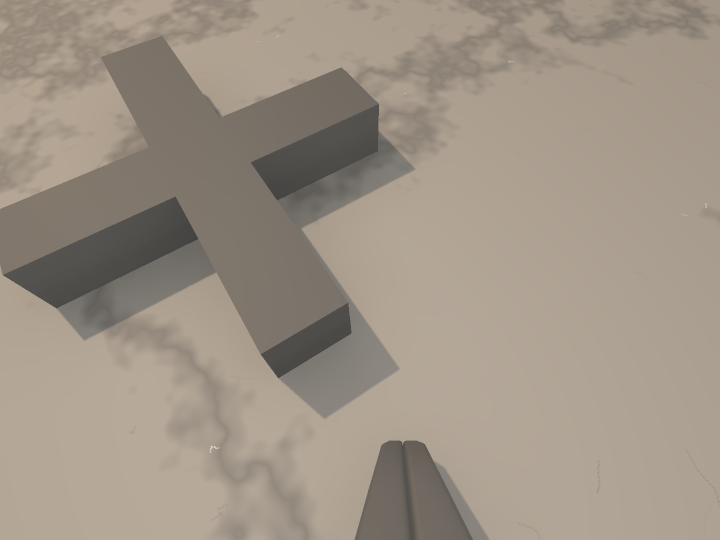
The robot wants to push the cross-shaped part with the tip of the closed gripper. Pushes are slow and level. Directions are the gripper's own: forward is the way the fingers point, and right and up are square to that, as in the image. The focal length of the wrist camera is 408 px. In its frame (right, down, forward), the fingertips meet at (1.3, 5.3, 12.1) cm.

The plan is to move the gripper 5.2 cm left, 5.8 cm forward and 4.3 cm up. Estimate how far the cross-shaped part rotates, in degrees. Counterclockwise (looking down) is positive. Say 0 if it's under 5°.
0
